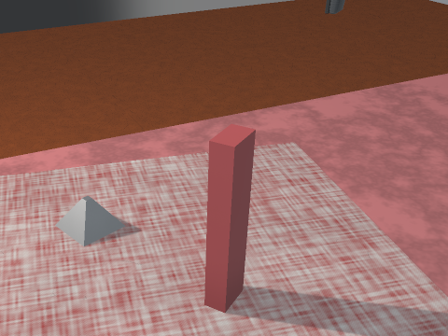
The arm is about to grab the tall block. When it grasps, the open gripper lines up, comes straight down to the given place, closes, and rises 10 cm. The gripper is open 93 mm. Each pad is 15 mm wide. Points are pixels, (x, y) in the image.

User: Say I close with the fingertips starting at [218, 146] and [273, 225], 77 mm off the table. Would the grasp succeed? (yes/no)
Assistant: no
